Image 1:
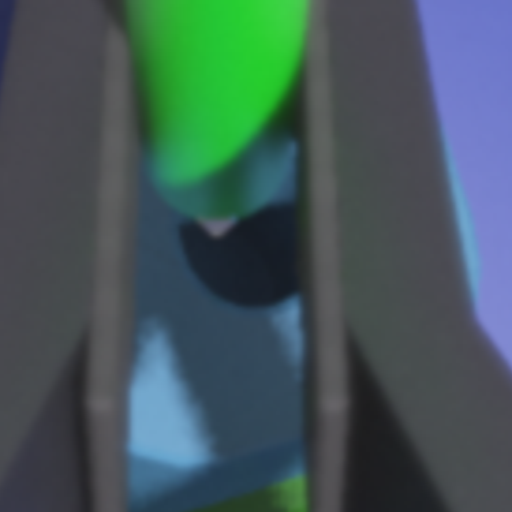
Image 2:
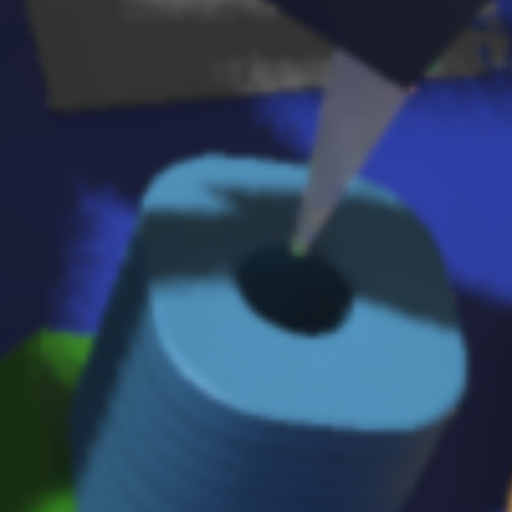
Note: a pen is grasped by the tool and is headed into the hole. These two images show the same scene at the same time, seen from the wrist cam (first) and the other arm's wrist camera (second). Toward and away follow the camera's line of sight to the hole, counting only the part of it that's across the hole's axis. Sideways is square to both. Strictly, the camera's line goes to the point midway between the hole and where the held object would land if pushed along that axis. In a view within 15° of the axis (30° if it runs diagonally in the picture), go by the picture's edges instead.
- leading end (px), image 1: (216, 228)
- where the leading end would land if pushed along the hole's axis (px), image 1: (214, 232)
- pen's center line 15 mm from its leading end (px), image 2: (355, 113)
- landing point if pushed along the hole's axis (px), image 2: (293, 260)
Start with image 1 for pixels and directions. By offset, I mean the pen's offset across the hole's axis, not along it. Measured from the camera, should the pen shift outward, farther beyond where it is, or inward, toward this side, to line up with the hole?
Outward
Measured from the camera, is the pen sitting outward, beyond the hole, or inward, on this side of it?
Inward
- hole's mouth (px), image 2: (297, 285)
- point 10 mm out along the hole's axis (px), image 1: (277, 185)
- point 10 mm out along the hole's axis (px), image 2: (333, 205)
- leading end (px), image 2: (297, 251)
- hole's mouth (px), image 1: (254, 221)
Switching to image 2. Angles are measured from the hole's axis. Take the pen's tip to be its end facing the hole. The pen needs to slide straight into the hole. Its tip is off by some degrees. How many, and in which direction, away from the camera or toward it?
8 degrees, toward the camera.
